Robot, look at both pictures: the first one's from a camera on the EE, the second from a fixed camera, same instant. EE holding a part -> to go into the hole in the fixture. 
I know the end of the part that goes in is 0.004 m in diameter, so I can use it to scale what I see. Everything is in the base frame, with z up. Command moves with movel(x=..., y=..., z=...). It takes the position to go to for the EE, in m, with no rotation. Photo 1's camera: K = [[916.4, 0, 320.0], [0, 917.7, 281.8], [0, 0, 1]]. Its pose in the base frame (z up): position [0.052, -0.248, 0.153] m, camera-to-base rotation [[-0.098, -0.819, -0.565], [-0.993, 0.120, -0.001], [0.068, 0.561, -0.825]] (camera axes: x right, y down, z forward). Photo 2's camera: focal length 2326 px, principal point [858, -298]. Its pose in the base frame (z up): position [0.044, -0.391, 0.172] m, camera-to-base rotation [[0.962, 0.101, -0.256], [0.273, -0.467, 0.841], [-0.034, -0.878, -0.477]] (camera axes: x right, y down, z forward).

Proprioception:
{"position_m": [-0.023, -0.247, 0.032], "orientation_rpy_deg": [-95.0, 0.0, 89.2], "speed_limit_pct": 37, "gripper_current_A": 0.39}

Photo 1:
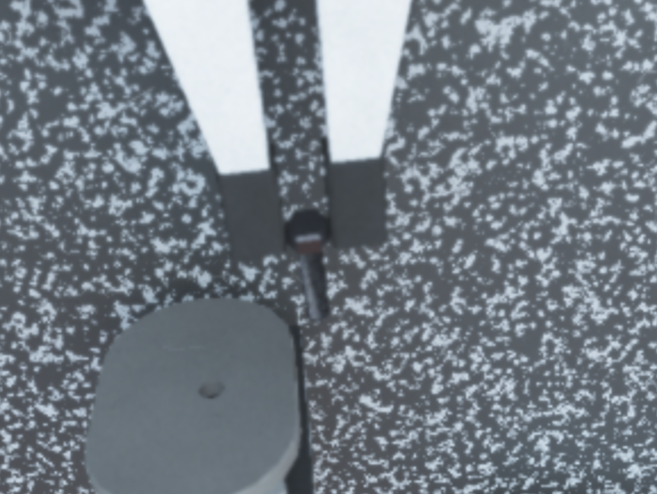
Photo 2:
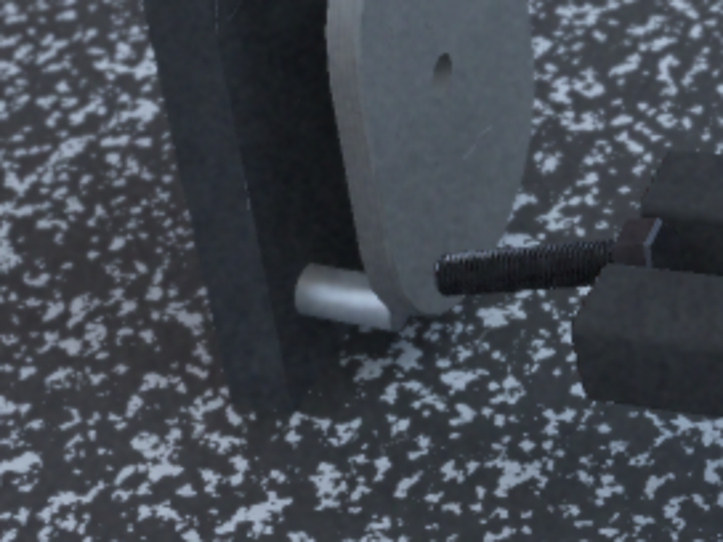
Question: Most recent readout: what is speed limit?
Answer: 37%

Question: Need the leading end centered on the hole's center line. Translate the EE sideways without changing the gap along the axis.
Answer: movel(x=-0.023, y=-0.227, z=0.038)
